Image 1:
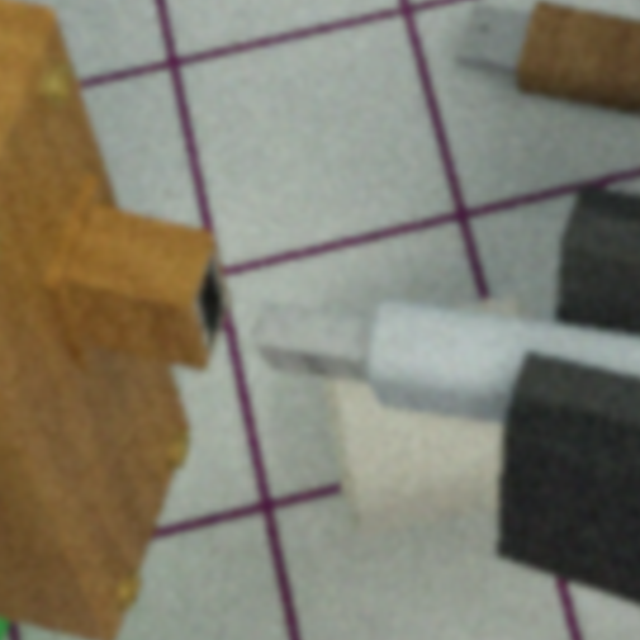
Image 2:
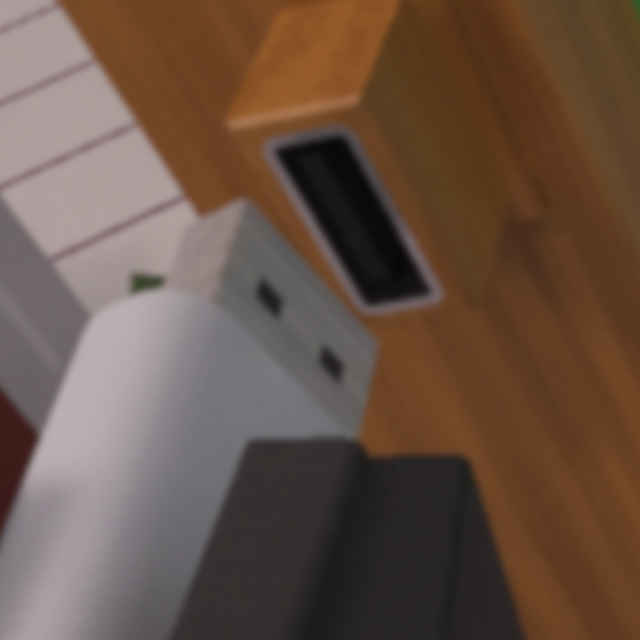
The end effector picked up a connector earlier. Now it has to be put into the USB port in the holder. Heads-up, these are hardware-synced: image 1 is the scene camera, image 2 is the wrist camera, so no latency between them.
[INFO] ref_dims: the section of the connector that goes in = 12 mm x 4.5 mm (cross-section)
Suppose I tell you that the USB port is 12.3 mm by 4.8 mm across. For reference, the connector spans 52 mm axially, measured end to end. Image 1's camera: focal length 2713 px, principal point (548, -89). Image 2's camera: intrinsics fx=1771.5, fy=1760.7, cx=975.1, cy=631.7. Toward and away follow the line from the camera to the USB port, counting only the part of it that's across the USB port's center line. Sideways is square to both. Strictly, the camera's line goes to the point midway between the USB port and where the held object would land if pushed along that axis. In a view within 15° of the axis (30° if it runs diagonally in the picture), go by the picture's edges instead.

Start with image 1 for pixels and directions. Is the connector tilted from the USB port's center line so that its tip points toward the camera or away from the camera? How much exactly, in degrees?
toward, 2°
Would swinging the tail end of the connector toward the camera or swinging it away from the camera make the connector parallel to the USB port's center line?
toward
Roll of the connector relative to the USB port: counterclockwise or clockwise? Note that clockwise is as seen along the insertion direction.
counterclockwise
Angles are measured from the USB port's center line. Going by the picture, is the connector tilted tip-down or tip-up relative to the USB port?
tip-down
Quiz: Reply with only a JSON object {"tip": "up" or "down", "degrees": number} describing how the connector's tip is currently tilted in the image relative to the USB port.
{"tip": "down", "degrees": 4}
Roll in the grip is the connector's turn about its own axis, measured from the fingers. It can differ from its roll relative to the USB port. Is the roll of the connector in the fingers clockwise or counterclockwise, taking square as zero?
counterclockwise
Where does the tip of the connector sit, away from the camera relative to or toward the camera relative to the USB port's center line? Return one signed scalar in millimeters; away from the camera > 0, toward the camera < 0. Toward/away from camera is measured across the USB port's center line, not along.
-1.7
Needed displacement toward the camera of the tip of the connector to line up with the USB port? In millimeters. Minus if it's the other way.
-1.7
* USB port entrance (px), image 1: (211, 303)
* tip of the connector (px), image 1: (264, 335)
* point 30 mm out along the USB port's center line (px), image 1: (489, 369)
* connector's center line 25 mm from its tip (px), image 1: (503, 372)
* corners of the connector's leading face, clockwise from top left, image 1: (260, 299), (276, 327), (268, 369), (251, 343)
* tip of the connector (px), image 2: (285, 286)
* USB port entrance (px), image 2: (355, 224)
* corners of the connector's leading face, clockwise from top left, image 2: (182, 224), (247, 194), (381, 343), (320, 370)
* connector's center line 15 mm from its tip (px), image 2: (237, 454)
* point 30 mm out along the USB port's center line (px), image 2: (222, 574)
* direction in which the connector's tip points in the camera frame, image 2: [-0.09, -0.74, 0.67]
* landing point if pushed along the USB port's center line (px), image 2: (312, 219)
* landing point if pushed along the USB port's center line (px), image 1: (202, 320)
